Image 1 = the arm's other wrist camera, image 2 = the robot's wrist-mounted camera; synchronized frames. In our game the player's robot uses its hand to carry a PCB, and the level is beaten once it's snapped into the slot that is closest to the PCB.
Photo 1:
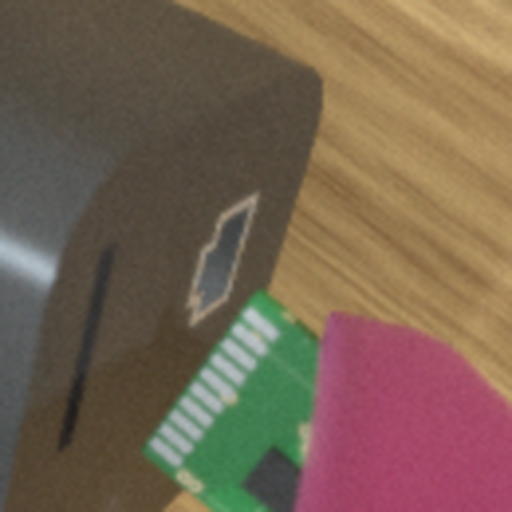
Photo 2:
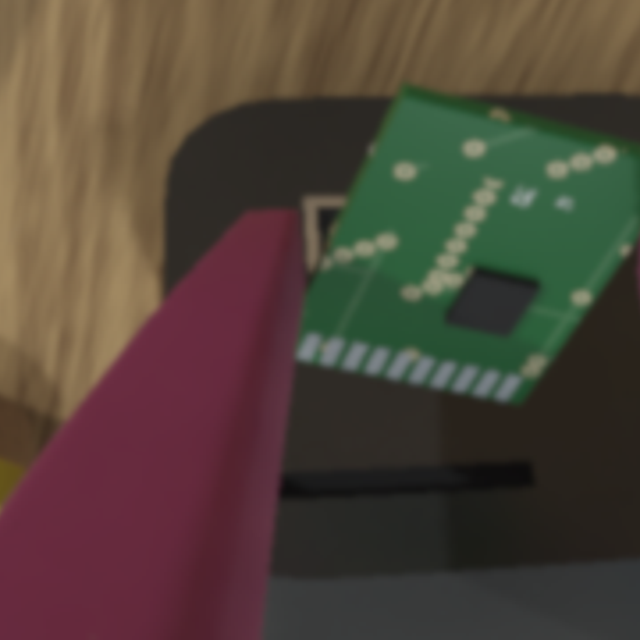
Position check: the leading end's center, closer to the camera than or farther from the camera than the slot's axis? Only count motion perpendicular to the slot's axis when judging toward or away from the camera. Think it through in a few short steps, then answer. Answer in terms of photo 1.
Photo 1: leading end at (198, 372), slot at (85, 353)
Photo 2: leading end at (400, 374), slot at (405, 480)
Let g be the gap along the axis, d the offset away from photo 1's camera, and s the offset downward in photo 1
s ≈ -3.4 mm
In photo 1 it looks 10.2 mm out along the axis: 0.93 g + 0.37 d + 0.01 s = 10.2
In photo 2 it looks 9.1 mm out along the axis: 0.51 g + 0.79 d - 0.33 s = 9.1
Solving: g = 9.4 mm, d = 4.0 mm
Final answer: Farther
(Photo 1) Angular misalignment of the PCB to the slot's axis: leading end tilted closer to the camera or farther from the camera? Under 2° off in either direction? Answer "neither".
Closer
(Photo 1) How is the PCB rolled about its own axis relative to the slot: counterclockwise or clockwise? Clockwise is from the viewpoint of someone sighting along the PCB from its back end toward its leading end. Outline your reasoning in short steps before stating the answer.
Across its leading end, its midline runs from (143, 448) to (258, 289)
Matched to the slot, that would run from (148, 444) to (254, 293)
So it's rolled about 5° clockwise
Final answer: Clockwise
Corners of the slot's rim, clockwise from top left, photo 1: (101, 251), (118, 241), (71, 443), (55, 455)
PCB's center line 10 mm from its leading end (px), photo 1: (277, 438)
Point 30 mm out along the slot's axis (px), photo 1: (362, 498)
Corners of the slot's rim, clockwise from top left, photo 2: (274, 472), (531, 460), (536, 487), (276, 500)
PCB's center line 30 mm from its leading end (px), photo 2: (536, 145)
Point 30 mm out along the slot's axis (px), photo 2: (432, 276)
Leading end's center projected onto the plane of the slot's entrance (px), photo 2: (394, 432)
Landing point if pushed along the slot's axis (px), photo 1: (115, 329)
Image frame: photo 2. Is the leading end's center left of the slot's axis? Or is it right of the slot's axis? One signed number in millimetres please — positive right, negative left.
-1.5
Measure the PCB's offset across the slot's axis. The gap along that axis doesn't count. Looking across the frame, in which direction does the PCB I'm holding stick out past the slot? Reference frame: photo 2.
To the left.
